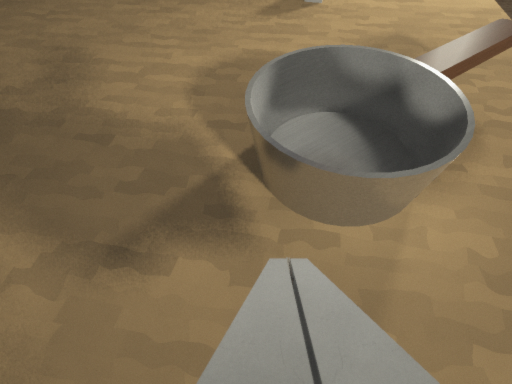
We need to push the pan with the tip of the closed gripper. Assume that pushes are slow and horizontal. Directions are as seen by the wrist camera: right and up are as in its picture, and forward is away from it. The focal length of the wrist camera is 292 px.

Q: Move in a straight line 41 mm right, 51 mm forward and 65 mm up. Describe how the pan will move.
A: It slides along with almost no turn.

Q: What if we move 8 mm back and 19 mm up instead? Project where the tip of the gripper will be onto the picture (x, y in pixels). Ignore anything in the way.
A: (290, 218)
